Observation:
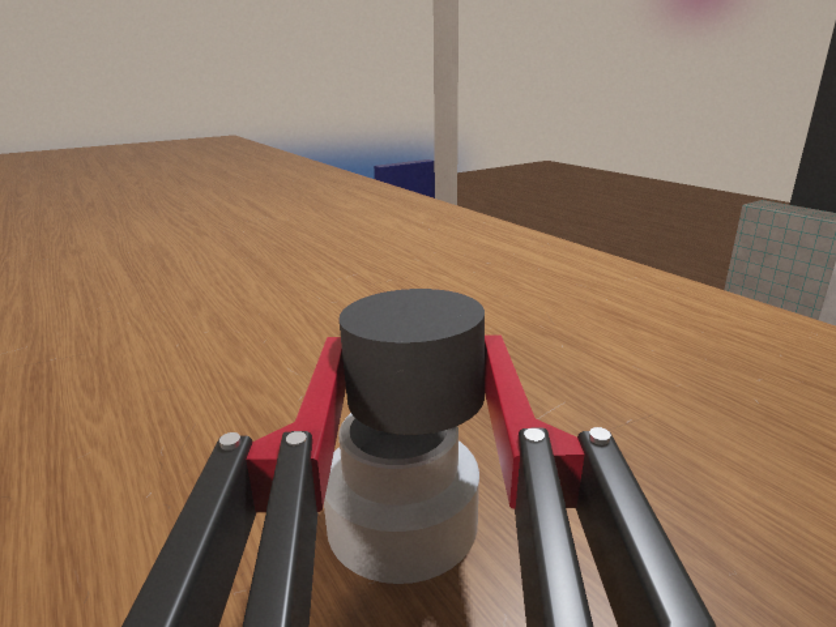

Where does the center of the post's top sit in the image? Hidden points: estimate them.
(398, 427)
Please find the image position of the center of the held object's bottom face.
(416, 396)
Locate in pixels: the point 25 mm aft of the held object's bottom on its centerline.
(412, 325)
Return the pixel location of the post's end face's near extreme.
(399, 465)
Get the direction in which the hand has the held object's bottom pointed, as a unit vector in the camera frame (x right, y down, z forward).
[0.04, 0.93, 0.37]
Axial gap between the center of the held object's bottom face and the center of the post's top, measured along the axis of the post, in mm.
11.4 mm
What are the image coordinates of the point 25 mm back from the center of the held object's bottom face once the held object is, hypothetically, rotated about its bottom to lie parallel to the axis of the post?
(414, 326)
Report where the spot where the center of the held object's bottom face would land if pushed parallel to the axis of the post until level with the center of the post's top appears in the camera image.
(416, 425)
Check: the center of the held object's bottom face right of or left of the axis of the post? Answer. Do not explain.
Right
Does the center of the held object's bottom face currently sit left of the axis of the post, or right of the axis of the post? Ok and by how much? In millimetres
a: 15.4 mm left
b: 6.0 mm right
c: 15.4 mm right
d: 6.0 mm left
b
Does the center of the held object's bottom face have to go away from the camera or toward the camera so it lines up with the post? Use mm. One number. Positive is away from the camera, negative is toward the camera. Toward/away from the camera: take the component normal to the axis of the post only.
-0.6
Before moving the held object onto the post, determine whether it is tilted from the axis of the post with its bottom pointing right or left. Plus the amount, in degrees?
Right, 1.2 degrees
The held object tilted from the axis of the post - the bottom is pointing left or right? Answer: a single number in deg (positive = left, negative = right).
-1.2
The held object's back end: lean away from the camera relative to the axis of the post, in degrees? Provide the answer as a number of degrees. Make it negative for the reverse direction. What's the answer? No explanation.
2.6
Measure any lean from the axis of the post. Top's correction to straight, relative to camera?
2.6° toward the camera.
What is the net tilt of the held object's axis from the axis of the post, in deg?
2.8 degrees
